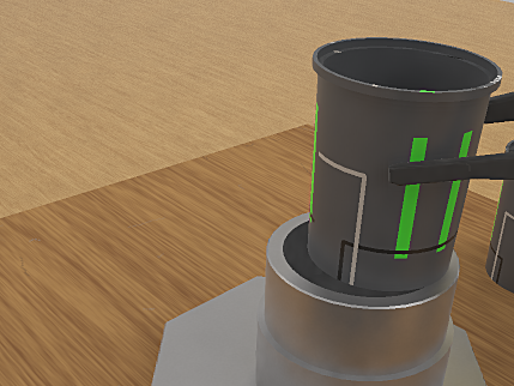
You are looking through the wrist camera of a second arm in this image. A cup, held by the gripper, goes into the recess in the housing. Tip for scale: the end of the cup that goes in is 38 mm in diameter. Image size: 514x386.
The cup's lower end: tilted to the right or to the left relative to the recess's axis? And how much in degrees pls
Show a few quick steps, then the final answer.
Lower end at (378, 251)
50 mm back along its center line: (405, 65)
If it were straight, that would be at (403, 65)
The difference has a component of 2.6 px to the right
At about 4.4 px/mm, that's 2.6 / 4.4 = 0.6 mm
Its tail end leans asin(0.6 / 50) = 1° that way, so its lower end points to the left
Final answer: left, 1 degree

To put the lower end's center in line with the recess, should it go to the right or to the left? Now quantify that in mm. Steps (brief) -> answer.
Lower end at (378, 251), recess at (362, 251)
Gap along the axis ≈ 0.4 mm
Pushed straight in, it lands at (377, 252)
Its miss has a component of 15.5 px to the right
Scale that way ≈ 3.75 px/mm
Offset = 15.5 / 3.75 = 4.1 mm
Final answer: left, 4.1 mm

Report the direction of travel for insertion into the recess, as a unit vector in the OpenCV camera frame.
[-0.04, 0.85, 0.53]

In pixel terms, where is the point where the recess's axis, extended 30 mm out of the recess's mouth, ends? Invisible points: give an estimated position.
(375, 147)

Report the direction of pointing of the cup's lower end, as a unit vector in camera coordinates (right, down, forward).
[-0.05, 0.84, 0.53]

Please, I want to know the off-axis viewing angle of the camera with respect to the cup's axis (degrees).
60 degrees

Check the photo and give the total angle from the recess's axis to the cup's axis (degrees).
1 degree
